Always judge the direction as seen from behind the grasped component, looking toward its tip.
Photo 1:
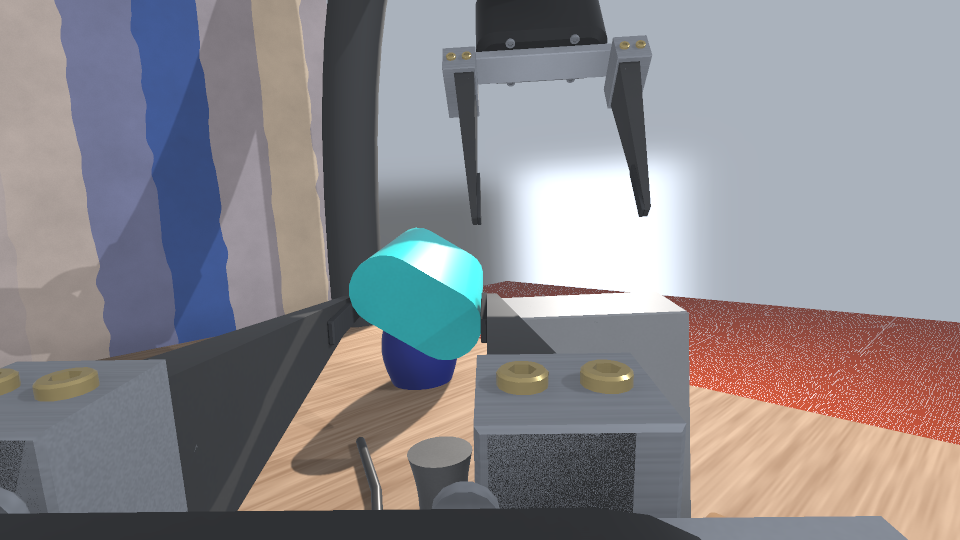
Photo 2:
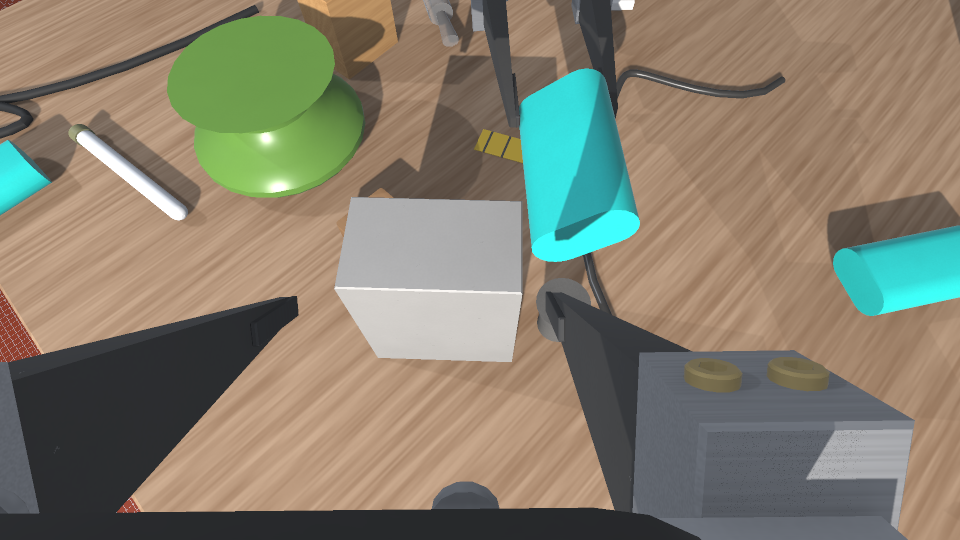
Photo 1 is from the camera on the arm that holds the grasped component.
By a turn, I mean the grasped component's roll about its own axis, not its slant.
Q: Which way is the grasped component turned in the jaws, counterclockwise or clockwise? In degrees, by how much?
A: 32° clockwise
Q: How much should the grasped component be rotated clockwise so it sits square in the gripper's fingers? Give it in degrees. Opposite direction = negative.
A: -32
